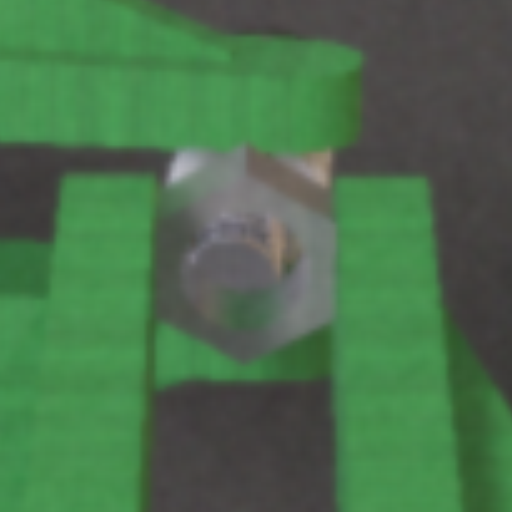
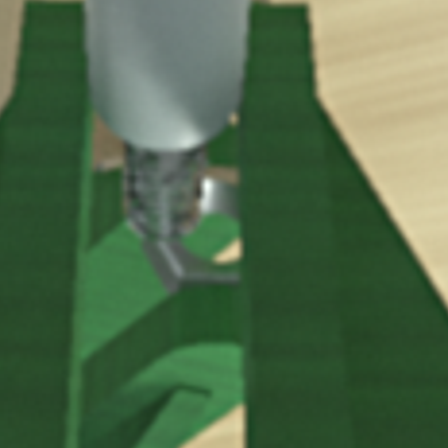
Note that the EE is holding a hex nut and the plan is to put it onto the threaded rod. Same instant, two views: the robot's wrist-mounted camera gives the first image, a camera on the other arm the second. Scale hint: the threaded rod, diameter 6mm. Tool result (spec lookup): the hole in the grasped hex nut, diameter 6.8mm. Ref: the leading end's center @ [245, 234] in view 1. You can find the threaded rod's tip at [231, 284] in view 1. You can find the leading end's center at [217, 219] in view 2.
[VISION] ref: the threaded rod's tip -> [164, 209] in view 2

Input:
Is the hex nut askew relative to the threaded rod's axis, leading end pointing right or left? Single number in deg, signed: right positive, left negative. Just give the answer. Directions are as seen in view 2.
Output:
+4

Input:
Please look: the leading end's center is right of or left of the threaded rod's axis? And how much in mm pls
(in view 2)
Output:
4.0 mm right

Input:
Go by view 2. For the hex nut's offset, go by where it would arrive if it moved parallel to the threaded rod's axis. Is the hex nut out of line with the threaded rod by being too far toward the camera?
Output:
No

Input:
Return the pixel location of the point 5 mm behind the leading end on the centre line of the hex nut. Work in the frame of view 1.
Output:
[245, 270]

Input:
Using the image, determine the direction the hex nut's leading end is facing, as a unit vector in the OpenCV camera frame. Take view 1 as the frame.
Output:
[-0.06, -0.33, 0.94]

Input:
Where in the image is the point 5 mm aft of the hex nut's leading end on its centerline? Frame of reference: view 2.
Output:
[211, 250]

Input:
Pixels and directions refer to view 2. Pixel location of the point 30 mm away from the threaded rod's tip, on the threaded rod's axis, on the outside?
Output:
[161, 389]

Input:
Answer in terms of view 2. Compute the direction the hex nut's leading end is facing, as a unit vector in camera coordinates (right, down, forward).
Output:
[0.09, -0.60, -0.80]

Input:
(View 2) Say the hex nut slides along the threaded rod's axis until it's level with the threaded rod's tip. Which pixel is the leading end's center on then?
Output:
[218, 199]

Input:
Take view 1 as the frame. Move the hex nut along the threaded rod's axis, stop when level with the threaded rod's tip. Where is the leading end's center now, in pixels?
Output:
[248, 217]

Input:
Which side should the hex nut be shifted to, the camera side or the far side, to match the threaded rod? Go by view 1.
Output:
The far side, 4.2 mm.

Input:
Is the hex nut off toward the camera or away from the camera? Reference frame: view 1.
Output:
toward the camera
